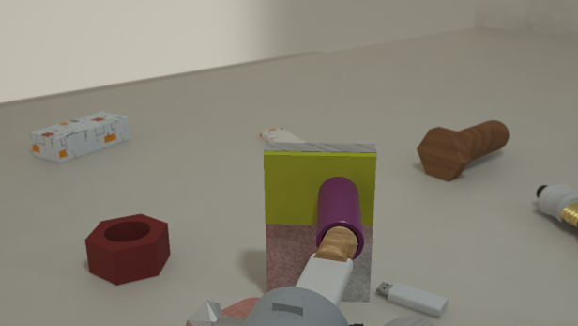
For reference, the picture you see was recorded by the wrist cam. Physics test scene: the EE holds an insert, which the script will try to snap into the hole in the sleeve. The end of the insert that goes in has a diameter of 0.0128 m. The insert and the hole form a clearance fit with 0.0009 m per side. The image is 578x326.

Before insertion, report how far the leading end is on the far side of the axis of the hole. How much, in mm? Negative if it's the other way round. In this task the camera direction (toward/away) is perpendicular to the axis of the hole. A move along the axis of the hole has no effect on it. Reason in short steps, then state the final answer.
Leading end at [341, 241], hole at [340, 242]
Gap along the axis ≈ 3.0 mm
Pushed straight in, it lands at [341, 237]
Its miss has a component of 5.5 px nearer to the camera
Scale that way ≈ 2.34 px/mm
Offset = 5.5 / 2.34 = 2.4 mm
So: -2.4
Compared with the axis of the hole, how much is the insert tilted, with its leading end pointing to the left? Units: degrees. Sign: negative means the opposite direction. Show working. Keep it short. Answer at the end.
Leading end at [341, 241]
50 mm back along its center line: [305, 320]
If it were straight, that would be at [344, 323]
The difference has a component of 39.5 px to the left
At about 3.39 px/mm, that's 39.5 / 3.39 = 11.7 mm
Its rear end leans asin(11.7 / 50) = 14° that way, so its leading end points to the right
So: -14
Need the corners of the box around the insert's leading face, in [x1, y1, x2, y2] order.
[325, 226, 357, 255]
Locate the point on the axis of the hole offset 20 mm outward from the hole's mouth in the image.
[341, 270]
